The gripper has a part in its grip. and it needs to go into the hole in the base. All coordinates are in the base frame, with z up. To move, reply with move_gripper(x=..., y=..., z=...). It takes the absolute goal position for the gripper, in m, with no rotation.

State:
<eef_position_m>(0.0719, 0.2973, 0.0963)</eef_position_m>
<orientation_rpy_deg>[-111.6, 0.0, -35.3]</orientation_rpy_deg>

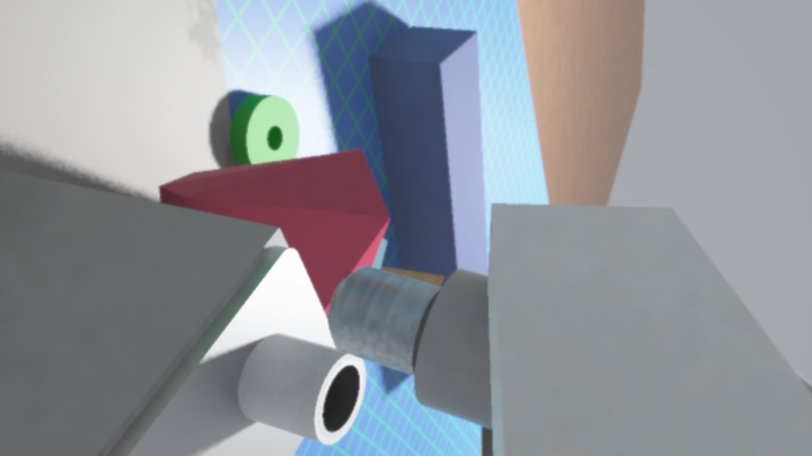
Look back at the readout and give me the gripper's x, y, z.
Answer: (0.0719, 0.2973, 0.0963)
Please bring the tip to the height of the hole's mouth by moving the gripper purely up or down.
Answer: move_gripper(x=0.0719, y=0.2973, z=0.0857)
